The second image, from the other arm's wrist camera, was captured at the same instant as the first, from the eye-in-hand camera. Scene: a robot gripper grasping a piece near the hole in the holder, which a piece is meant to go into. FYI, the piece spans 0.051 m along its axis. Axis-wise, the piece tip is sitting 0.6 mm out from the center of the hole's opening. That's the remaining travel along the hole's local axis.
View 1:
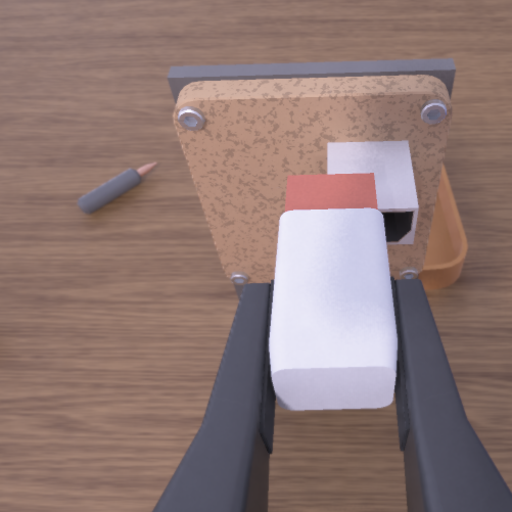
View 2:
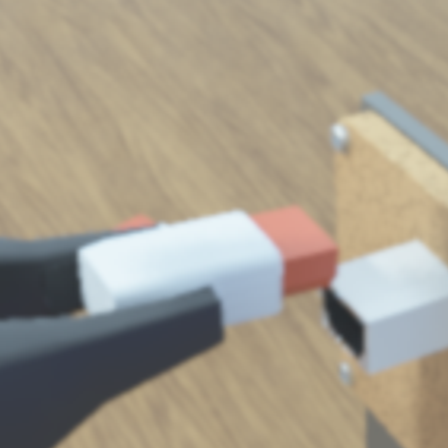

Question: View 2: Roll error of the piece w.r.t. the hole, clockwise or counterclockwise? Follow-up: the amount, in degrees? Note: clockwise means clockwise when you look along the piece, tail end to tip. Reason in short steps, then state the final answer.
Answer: Across its tip, its midline runs from [317, 271] to [318, 225]
Matched to the hole, that would run from [317, 271] to [318, 225]
So it's rolled about 0°
So: 0°
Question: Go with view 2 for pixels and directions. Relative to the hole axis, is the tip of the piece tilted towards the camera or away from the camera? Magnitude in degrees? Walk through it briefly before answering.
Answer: If it were straight, the piece would be seen about 68° from end-on
It's seen about 66° from end-on
Its tail end leans 68 - 66 = 2° towards the camera, so its tip points away from the camera
So: Away, 2°
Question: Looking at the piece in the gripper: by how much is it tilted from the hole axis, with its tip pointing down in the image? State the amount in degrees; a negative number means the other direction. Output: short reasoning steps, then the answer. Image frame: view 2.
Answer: Tip at [317, 248]
50 mm back along its center line: [101, 299]
If it were straight, that would be at [103, 314]
The difference has a component of 14.8 px up in the image
At about 4.9 px/mm, that's 14.8 / 4.9 = 3.0 mm
Its tail end leans asin(3.0 / 50) = 3° that way, so its tip points down in the image
So: 3
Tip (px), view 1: [331, 192]
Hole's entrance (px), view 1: [372, 227]
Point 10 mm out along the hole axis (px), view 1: [374, 258]
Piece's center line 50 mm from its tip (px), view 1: [334, 386]
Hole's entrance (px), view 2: [343, 322]
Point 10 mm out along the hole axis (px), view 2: [303, 335]
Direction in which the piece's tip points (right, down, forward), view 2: [0.88, -0.27, 0.40]
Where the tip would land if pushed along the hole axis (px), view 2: [320, 248]
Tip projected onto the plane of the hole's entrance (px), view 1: [331, 190]
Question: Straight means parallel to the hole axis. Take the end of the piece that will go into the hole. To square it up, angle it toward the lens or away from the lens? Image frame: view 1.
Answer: Toward the lens
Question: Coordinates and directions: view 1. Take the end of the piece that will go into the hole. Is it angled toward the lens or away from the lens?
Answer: Away from the lens
